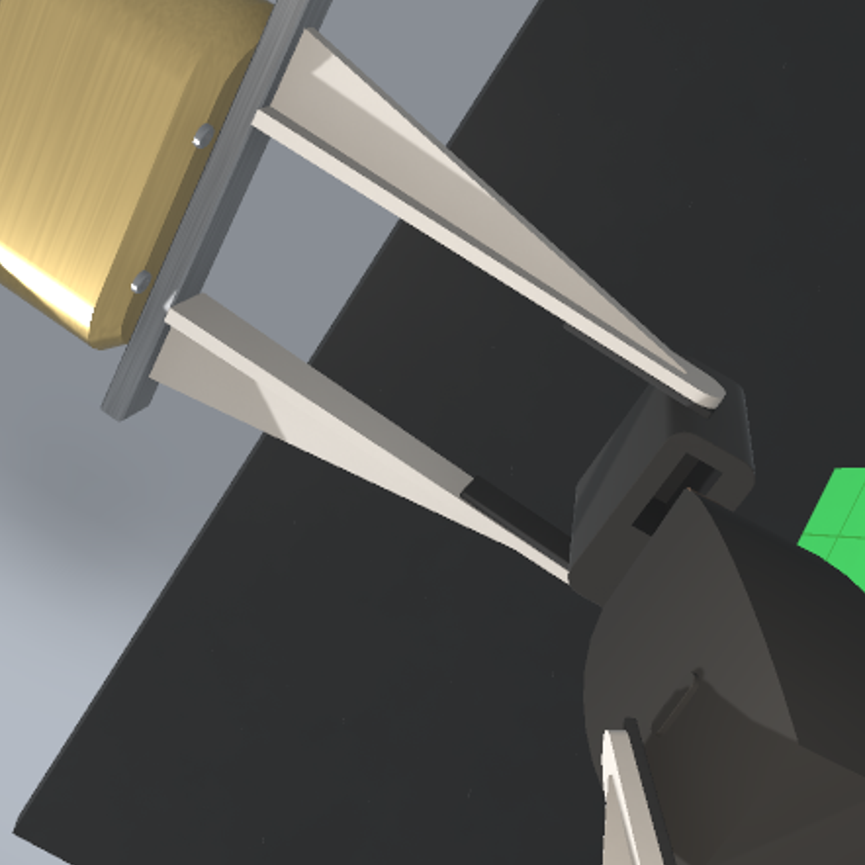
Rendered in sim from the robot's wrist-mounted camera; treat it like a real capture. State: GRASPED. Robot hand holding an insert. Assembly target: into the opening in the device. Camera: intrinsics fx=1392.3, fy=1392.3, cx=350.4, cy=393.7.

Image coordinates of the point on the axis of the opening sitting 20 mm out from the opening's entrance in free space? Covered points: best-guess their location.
(678, 558)

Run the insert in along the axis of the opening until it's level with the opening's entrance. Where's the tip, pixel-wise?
(676, 500)

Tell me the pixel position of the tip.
(676, 532)

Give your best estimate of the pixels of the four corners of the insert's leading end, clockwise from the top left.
(686, 489), (716, 504), (667, 574), (637, 559)

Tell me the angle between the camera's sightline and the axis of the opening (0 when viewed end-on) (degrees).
30

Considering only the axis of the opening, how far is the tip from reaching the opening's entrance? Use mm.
11.0 mm

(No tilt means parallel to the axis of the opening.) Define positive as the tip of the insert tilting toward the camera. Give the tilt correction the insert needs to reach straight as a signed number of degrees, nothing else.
4

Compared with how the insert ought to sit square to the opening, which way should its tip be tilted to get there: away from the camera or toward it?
Toward it

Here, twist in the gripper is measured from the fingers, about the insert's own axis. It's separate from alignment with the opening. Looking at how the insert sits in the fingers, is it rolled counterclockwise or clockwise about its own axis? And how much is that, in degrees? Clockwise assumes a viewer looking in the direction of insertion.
28° clockwise

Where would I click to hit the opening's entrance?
(676, 499)

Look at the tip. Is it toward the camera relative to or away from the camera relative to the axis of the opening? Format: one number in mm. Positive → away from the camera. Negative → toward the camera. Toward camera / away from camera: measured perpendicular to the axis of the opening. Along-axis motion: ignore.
0.3

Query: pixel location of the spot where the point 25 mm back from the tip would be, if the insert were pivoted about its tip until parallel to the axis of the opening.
(679, 614)

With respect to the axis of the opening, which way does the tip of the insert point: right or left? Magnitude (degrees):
9° left

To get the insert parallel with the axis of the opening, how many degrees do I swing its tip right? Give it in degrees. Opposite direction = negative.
9

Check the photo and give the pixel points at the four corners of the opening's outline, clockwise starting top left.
(686, 452), (723, 473), (666, 545), (631, 525)

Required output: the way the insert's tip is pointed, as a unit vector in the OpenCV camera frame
[0.04, -0.36, 0.93]
